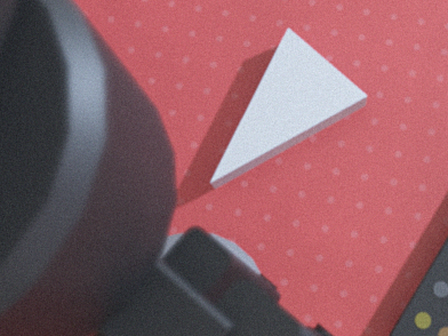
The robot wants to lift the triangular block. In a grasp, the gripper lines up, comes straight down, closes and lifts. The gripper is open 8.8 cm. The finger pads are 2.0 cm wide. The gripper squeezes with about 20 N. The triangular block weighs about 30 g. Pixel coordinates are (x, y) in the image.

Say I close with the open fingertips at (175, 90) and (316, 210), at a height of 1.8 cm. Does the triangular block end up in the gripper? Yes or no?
No
